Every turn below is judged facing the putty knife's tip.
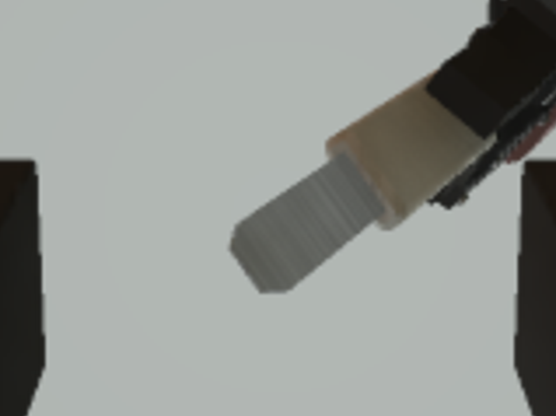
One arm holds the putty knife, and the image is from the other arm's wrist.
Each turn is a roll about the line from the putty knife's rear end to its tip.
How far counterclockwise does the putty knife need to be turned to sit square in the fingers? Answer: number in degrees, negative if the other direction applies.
15
